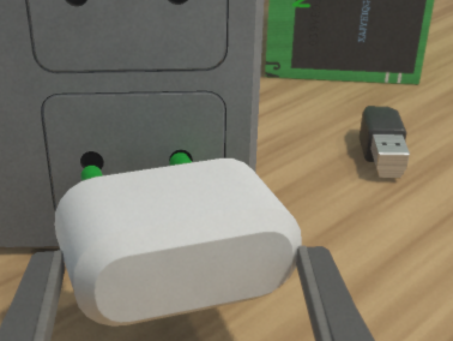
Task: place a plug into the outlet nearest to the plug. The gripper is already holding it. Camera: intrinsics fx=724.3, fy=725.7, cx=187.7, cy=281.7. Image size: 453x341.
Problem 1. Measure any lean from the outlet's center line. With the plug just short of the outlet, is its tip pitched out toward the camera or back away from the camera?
Back away from the camera
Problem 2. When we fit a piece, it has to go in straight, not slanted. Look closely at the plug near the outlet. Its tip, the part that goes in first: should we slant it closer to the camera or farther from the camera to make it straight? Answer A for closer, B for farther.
A
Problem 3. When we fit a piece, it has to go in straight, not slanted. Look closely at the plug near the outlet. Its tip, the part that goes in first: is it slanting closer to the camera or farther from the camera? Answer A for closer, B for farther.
B
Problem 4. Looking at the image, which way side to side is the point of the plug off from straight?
Left
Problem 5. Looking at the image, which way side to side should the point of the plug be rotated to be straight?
Right
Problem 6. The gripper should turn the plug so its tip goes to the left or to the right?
So the tip goes to the right.
